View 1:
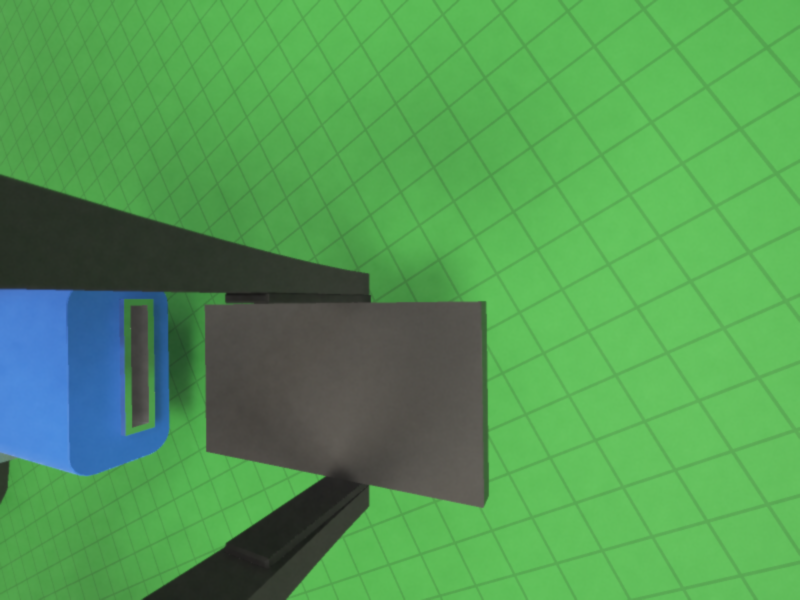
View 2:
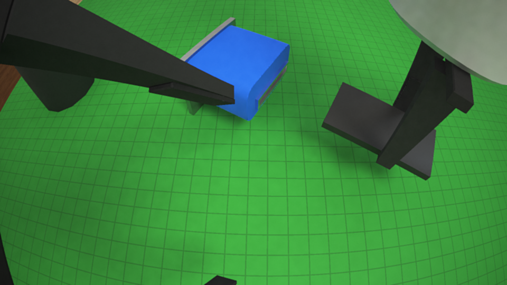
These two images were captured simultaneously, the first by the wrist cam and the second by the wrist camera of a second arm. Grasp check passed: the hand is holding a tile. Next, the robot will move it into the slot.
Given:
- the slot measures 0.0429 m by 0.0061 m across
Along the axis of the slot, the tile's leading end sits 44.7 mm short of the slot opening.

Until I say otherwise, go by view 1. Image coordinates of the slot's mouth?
[140, 365]

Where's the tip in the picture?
[213, 376]

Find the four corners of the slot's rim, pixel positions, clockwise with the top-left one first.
[130, 305], [147, 305], [149, 422], [132, 427]

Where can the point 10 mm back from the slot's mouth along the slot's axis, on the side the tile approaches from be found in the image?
[158, 366]

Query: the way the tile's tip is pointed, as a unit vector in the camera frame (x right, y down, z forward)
[-0.91, 0.01, 0.41]

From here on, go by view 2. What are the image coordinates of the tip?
[332, 102]

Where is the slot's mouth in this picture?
[274, 84]

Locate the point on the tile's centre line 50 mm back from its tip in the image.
[397, 134]

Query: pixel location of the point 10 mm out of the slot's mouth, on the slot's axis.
[286, 89]

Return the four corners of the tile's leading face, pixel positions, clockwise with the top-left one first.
[342, 81], [340, 87], [321, 126], [323, 121]

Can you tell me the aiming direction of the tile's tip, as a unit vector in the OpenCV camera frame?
[-0.86, -0.44, 0.25]

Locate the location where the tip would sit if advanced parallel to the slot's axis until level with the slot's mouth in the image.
[275, 77]

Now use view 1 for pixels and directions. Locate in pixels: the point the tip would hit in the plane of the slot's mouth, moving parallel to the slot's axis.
[118, 367]

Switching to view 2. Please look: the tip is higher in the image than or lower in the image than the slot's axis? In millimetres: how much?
higher, 5.1 mm

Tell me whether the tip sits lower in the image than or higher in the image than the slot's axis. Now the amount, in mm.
higher, 5.1 mm

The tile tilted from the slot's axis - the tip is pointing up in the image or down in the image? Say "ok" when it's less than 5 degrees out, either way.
ok

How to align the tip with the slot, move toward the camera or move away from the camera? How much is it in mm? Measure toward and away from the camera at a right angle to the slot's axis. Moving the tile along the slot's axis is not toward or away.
away, 5.0 mm

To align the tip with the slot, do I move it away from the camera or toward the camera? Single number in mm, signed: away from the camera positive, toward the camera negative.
+5.0

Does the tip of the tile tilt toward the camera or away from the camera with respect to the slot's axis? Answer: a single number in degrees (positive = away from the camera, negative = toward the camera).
0
